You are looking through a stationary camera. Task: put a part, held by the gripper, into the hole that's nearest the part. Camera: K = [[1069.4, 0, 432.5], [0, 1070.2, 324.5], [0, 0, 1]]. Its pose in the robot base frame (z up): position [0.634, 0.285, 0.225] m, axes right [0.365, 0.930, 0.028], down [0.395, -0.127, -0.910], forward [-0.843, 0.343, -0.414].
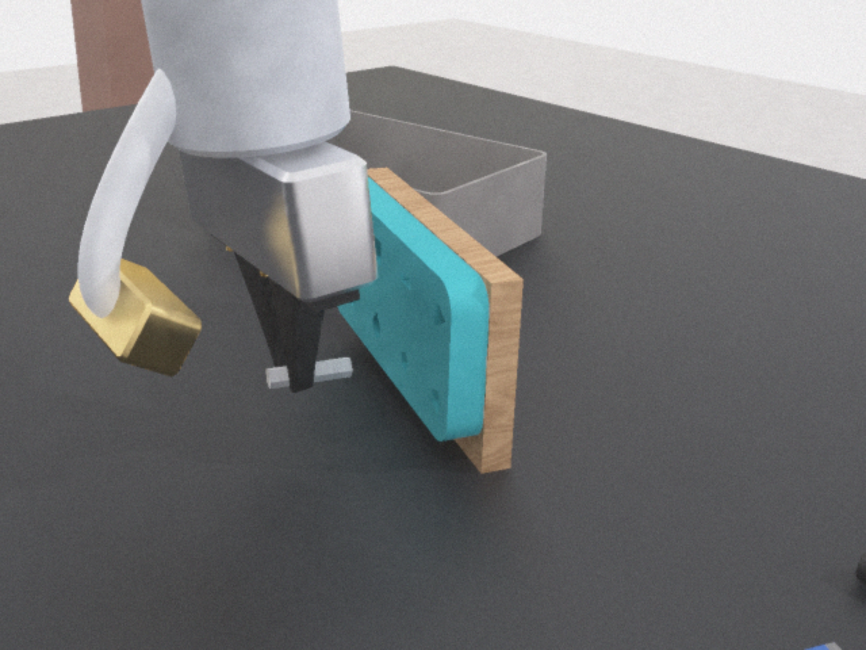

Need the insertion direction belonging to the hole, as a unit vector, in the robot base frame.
[0.00, 1.00, 0.00]
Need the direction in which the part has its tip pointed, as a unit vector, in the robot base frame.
[0.01, 1.00, 0.00]
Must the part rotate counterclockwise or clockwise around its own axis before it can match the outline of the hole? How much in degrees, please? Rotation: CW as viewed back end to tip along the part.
Can't tell exactly from this view: somewhere between 8° clockwise and 24° counterclockwise. A closer look or another angle would help.
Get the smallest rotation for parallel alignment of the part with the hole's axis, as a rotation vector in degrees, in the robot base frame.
[0, 0, 0]
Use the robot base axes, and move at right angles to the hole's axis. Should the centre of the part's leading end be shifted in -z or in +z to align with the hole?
-z
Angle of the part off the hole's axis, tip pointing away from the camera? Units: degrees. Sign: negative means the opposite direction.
0
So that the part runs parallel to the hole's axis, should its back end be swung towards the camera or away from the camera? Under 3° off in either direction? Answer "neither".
neither
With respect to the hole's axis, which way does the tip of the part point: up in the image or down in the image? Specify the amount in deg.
0°
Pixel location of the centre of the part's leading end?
(349, 366)
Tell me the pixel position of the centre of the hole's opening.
(404, 360)
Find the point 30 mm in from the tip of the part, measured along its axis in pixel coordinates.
(276, 377)
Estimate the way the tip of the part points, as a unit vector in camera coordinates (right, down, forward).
[0.93, -0.13, 0.34]
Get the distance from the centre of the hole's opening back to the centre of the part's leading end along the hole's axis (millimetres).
24 mm
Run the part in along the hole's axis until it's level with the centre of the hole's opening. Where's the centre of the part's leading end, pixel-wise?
(405, 358)
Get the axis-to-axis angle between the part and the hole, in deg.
0°
